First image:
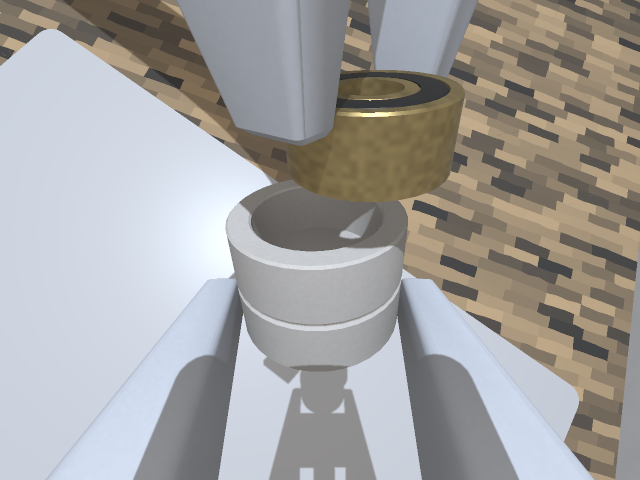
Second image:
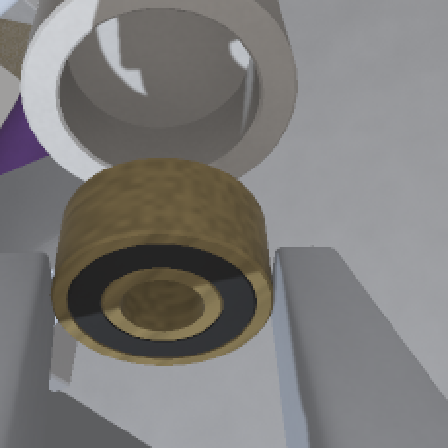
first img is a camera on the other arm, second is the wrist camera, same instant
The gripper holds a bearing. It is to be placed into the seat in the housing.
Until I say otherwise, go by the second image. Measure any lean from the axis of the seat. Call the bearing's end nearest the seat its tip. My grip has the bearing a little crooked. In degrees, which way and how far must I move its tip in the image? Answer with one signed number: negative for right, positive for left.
2.0°
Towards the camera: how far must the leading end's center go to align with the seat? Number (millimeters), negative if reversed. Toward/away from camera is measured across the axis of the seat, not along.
9.8
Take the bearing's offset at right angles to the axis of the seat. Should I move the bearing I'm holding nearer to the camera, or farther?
I should move it nearer.
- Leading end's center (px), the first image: [367, 162]
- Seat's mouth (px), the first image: [316, 212]
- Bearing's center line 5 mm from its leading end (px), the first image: [368, 127]
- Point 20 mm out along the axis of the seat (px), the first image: [310, 87]
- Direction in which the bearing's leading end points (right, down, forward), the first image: [0.04, 0.81, 0.58]
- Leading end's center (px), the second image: [163, 233]
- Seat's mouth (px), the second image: [160, 102]
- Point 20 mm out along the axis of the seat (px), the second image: [162, 231]
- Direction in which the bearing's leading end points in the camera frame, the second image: [0.01, -0.70, 0.72]
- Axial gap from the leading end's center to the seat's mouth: 11.0 mm
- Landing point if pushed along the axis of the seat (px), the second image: [162, 167]
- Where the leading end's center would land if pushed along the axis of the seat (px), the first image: [364, 229]
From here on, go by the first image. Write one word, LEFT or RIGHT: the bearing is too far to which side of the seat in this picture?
RIGHT
